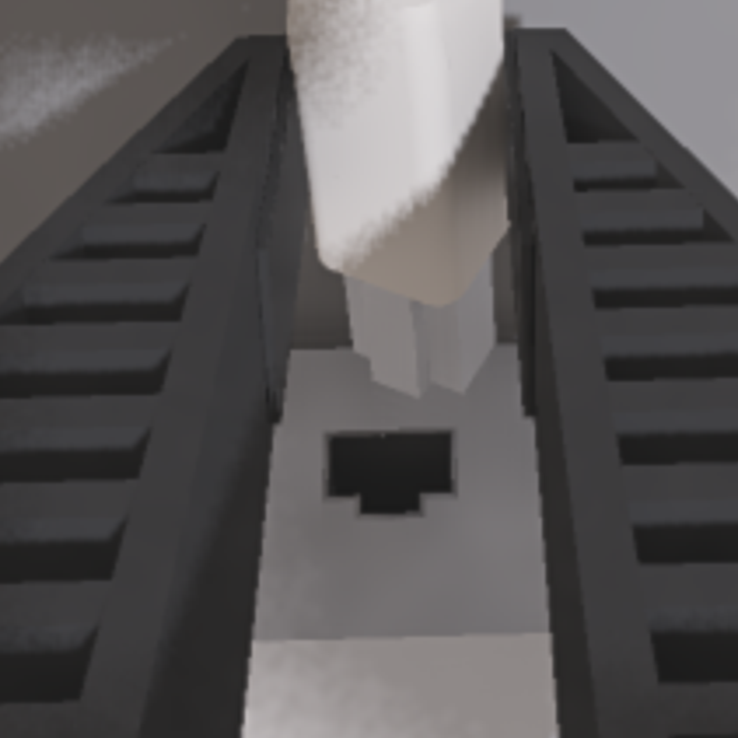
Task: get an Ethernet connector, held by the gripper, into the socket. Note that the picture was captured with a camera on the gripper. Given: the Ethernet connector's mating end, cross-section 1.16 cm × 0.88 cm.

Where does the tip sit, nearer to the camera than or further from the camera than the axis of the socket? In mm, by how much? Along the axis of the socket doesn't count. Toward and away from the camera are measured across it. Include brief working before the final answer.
Tip at (424, 349), socket at (390, 464)
Gap along the axis ≈ 16.8 mm
Pushed straight in, it lands at (429, 458)
Its miss has a component of 3.5 px further from the camera
Scale that way ≈ 8.23 px/mm
Offset = 3.5 / 8.23 = 0.4 mm
Answer: 0.4 mm further
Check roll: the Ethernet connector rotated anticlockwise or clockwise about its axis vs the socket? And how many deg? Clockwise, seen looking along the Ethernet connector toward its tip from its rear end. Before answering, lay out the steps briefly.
Across its tip, its midline runs from (371, 328) to (479, 370)
Matched to the socket, that would run from (363, 352) to (485, 346)
So it's rolled about 29° clockwise
Answer: 29 degrees clockwise
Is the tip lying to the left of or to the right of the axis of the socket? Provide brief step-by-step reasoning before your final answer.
Tip at (424, 349), socket at (390, 464)
Gap along the axis ≈ 16.8 mm
Pushed straight in, it lands at (429, 458)
Its miss has a component of 39.7 px to the right
Scale that way ≈ 9.98 px/mm
Offset = 39.7 / 9.98 = 4.0 mm
Answer: Right
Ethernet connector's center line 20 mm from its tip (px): (411, 200)
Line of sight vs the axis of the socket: 37 degrees
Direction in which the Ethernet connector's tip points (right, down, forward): [0.04, 0.77, 0.64]
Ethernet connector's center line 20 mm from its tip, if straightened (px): (417, 199)
